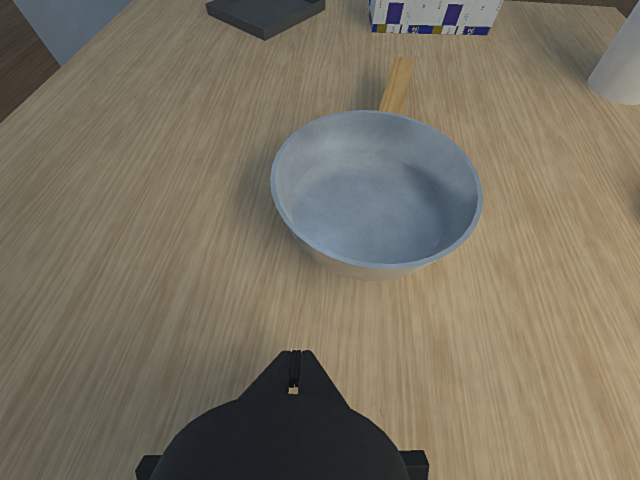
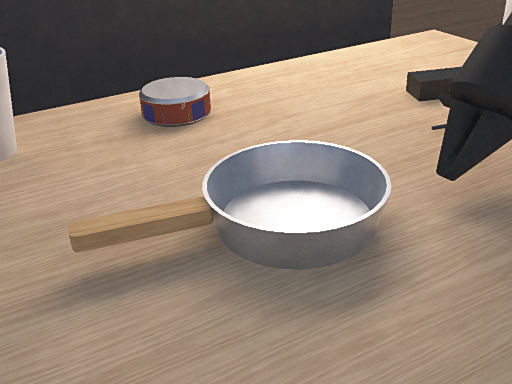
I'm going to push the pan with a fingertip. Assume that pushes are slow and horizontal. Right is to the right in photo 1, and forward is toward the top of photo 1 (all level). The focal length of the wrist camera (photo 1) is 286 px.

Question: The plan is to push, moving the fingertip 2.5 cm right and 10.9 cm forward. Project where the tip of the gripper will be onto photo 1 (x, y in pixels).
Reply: [335, 202]

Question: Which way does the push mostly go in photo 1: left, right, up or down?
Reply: up

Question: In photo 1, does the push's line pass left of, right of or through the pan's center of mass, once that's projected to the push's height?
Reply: Left of it

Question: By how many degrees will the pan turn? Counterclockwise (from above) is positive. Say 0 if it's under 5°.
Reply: -10

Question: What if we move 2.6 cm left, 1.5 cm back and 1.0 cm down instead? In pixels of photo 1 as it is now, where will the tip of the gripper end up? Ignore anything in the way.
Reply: [249, 384]
